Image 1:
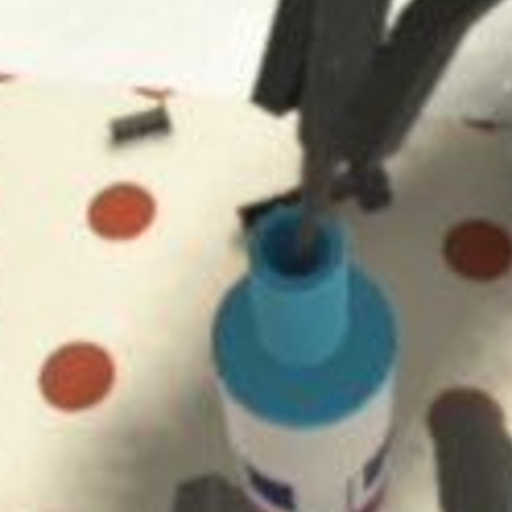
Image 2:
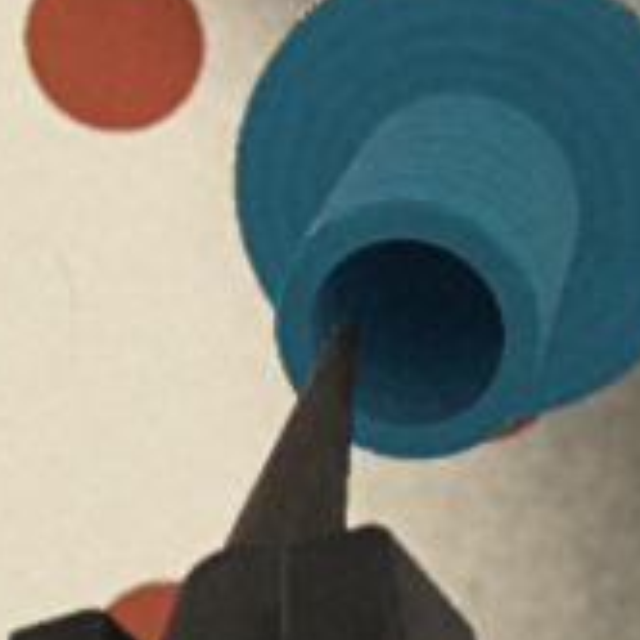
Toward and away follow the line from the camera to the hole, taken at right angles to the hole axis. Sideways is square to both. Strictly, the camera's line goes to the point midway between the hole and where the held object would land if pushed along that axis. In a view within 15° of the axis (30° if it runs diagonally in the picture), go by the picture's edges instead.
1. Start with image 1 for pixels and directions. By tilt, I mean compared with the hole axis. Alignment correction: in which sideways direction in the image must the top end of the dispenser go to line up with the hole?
Left
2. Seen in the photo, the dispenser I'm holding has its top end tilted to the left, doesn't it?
No
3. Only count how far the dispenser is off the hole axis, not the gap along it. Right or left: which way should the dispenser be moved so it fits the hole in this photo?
left
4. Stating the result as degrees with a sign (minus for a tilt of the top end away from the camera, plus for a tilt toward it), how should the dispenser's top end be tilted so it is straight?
+7°
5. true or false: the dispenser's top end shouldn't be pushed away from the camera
true
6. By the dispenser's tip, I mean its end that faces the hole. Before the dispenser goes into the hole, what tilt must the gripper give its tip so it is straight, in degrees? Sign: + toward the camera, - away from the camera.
-7°
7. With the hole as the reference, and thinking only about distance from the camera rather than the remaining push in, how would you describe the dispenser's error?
Closer to the camera than the target
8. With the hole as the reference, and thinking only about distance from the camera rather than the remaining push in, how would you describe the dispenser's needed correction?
Further from the camera
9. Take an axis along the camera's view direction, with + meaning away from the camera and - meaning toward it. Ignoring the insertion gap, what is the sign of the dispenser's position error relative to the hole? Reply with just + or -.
-
